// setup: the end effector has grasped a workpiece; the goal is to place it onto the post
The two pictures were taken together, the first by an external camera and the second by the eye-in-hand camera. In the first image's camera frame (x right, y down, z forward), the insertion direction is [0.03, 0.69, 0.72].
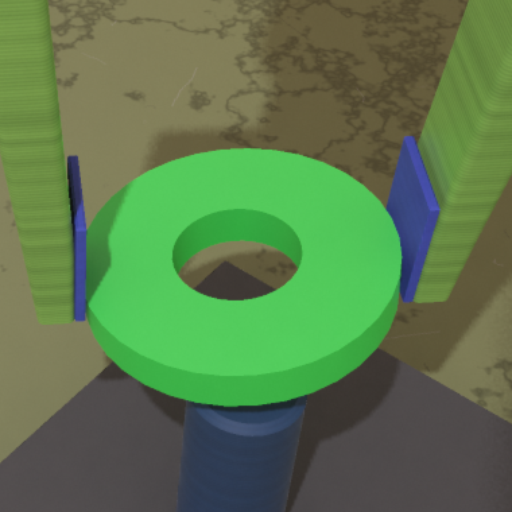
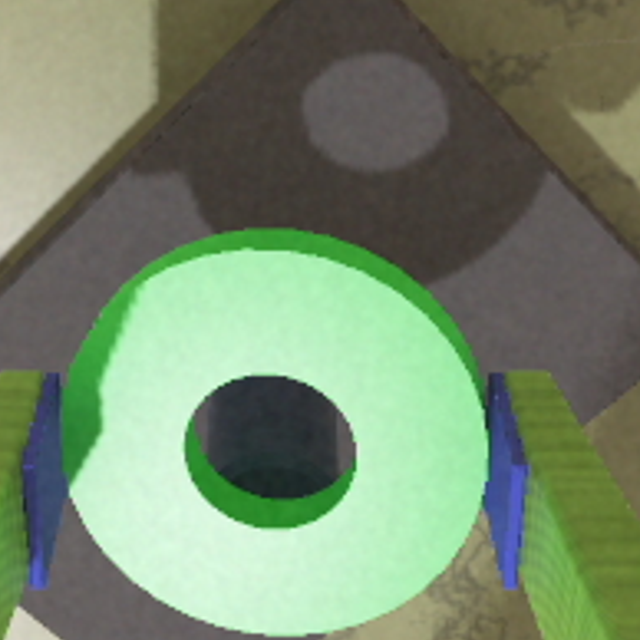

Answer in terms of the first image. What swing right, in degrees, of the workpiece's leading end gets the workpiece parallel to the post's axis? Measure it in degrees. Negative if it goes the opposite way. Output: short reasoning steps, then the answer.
Leading end at [238, 285]
10 mm back along its center line: [236, 244]
If it were straight, that would be at [243, 244]
The difference has a component of 7.1 px left
At about 5.94 px/mm, that's 7.1 / 5.94 = 1.2 mm
Its back end leans asin(1.2 / 10) = 7° that way, so its leading end points right
=> -7
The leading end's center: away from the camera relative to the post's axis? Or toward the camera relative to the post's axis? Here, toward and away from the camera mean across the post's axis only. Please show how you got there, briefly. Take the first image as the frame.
The first image: leading end at [238, 285], post at [248, 383]
The second image: leading end at [277, 425], post at [271, 520]
Let g be the gap along the axis, d the offset away from the first image's camera, and s the offset to the right in the first image
s ≈ -3.9 mm
In the first image it looks 16.8 mm out along the axis: 0.64 g + 0.77 d + 0.01 s = 16.8
In the second image it looks -12.4 mm out along the axis: 0.51 g - 0.83 d + 0.22 s = -12.4
Solving: g = 5.5 mm, d = 17.3 mm
=> Away
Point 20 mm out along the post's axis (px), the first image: [259, 303]
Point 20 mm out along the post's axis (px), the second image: [271, 601]
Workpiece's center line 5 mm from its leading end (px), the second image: [272, 443]
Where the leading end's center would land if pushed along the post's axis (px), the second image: [277, 406]
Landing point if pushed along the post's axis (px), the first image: [235, 306]
